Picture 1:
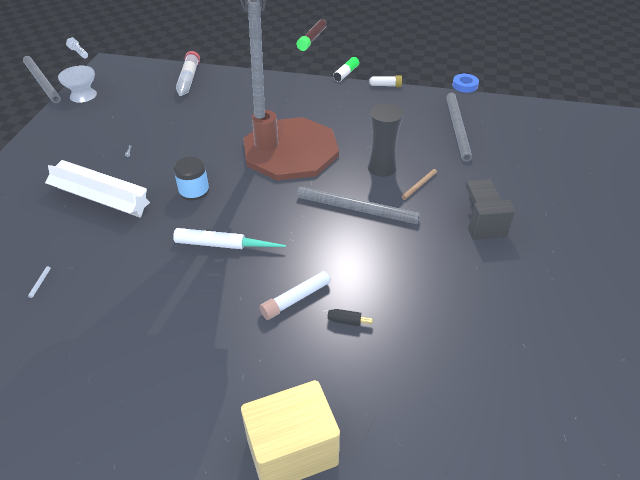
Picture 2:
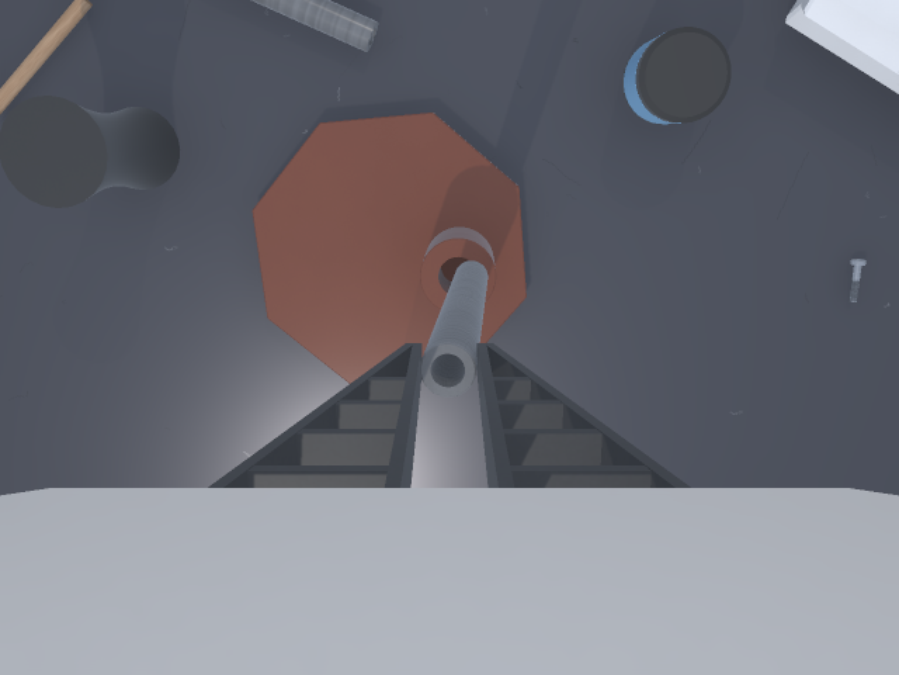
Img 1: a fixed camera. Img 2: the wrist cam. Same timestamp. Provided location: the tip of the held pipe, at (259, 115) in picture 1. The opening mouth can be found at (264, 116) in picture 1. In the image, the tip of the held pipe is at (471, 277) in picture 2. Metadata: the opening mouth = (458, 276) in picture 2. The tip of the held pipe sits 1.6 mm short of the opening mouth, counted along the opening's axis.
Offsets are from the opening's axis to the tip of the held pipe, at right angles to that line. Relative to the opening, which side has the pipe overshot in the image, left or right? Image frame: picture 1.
Left
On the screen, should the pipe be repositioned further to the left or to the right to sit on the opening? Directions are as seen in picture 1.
It should be repositioned further to the right.
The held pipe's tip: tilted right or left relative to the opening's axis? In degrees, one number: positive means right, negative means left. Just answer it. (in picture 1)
-2
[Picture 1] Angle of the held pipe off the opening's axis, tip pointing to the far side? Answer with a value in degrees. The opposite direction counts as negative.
+1
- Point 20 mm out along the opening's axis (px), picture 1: (262, 101)
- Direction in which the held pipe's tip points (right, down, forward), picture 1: [-0.03, 0.70, 0.72]
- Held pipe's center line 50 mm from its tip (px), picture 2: (465, 301)
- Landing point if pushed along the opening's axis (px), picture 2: (471, 276)
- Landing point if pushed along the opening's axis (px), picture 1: (259, 116)
